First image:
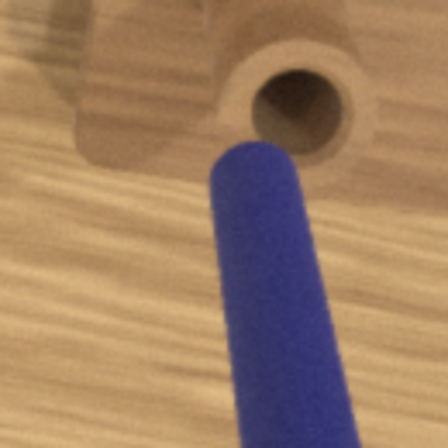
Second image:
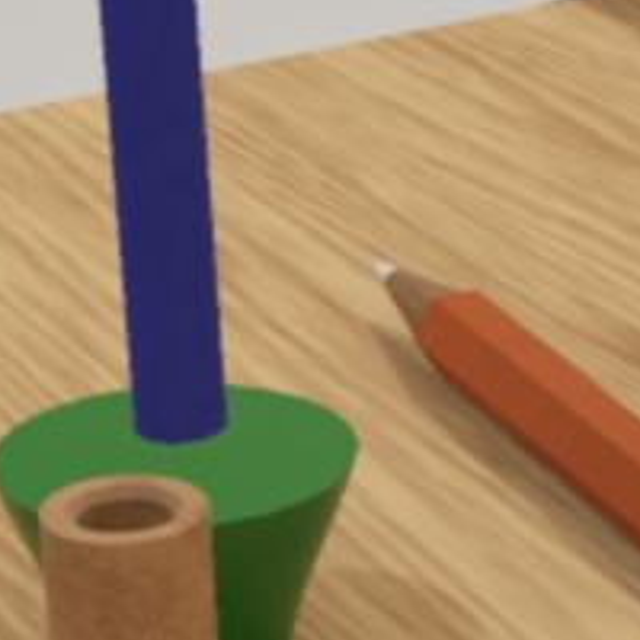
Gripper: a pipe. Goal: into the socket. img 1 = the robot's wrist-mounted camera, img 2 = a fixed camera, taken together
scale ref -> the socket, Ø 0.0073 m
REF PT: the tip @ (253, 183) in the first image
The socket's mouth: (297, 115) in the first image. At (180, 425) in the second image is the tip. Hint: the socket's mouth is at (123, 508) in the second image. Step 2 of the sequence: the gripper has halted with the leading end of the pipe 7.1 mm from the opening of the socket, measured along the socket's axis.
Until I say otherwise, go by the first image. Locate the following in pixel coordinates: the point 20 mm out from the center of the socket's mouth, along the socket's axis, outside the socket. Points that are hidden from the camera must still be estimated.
(321, 214)
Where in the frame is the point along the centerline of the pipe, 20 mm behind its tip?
(272, 288)
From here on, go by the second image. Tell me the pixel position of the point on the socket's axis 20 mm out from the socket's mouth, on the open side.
(107, 256)
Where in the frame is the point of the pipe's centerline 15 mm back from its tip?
(165, 233)
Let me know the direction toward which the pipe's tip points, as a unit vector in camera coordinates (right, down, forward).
[0.12, 0.91, 0.40]
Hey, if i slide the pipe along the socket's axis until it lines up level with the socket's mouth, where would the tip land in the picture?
(186, 513)
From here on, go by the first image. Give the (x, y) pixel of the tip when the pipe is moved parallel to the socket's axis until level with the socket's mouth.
(248, 150)
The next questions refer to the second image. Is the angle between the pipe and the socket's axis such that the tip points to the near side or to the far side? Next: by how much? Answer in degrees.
1° to the far side
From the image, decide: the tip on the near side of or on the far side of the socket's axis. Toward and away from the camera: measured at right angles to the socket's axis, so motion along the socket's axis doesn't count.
Near side
